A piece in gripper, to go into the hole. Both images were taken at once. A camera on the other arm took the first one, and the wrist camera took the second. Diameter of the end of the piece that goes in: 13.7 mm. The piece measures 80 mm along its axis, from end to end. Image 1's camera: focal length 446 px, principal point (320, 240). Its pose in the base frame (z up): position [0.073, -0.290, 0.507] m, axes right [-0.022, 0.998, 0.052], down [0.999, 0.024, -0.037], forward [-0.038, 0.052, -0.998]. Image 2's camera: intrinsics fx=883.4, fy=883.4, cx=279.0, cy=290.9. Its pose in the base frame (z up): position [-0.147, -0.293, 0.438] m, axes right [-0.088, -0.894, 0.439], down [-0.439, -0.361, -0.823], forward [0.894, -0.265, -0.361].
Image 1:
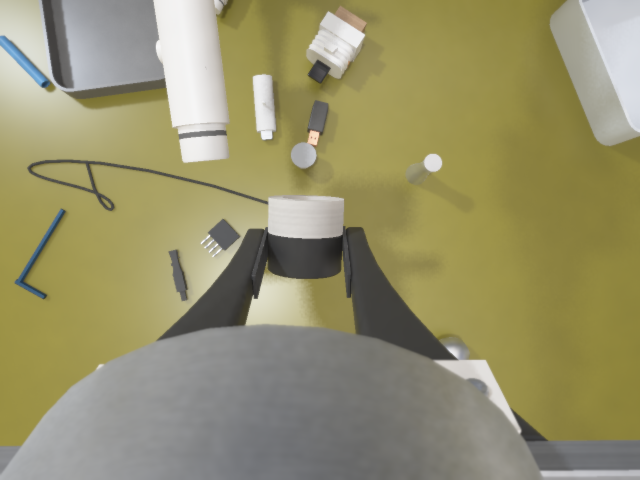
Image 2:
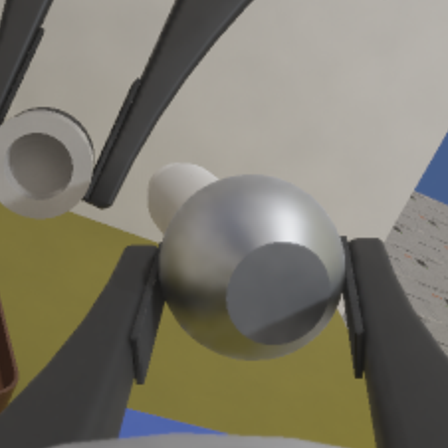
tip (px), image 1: (206, 160)
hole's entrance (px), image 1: (306, 198)
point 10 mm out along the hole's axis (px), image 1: (307, 166)
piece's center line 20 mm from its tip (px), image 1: (196, 90)
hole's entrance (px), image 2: (38, 166)
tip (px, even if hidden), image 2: (176, 192)
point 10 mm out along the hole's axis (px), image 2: (34, 172)
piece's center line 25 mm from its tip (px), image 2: (199, 215)
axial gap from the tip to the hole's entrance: 10.9 mm
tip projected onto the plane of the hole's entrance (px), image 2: (173, 185)
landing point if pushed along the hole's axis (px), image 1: (206, 197)
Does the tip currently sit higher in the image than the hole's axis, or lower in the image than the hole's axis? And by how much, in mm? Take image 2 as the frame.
5.2 mm lower
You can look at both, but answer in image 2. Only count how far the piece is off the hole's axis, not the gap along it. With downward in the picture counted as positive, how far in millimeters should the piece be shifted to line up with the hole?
-5.2 mm
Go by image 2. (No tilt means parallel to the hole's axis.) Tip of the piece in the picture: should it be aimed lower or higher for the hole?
lower
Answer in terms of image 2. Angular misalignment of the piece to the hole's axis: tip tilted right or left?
left
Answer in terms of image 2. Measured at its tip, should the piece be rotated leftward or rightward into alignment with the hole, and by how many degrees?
Rightward, 7°
